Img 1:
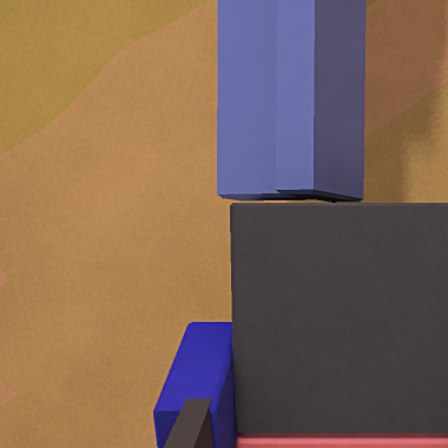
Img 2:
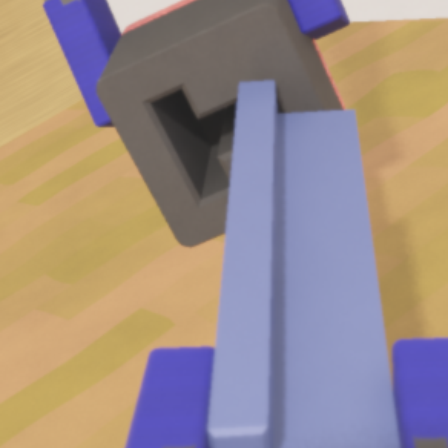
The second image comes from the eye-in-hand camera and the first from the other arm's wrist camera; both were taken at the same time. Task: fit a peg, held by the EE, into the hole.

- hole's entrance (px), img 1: [358, 203]
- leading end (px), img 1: [283, 198]
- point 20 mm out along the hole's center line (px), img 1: [358, 75]
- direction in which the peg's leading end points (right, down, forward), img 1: [-0.01, 1.00, 0.07]
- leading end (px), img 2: [299, 131]
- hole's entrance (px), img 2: [225, 131]
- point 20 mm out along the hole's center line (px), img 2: [219, 168]
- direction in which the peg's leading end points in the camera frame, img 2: [-0.04, -0.51, 0.86]
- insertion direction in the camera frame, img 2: [-0.02, -0.46, 0.89]
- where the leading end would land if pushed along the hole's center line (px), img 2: [299, 130]
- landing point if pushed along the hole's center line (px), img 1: [283, 203]
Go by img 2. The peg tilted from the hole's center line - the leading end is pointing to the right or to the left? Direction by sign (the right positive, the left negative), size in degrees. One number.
-1
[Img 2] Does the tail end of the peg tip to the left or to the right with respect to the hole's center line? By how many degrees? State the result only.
1° right
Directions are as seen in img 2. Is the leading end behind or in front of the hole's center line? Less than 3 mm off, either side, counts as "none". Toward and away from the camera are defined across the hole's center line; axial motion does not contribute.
none
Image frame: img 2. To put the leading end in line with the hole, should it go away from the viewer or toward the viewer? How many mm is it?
1.7 mm away
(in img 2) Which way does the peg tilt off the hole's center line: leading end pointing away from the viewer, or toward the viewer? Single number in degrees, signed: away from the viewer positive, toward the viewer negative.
-3
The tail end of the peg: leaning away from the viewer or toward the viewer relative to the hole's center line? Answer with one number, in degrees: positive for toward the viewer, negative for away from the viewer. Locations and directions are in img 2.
-3
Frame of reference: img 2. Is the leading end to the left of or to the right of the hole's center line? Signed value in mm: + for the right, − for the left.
13.6
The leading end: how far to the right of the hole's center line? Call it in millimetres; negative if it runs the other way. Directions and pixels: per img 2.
13.6
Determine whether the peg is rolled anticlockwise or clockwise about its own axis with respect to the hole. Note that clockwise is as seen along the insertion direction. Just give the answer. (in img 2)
clockwise
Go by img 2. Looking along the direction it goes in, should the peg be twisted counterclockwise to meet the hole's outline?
Yes.
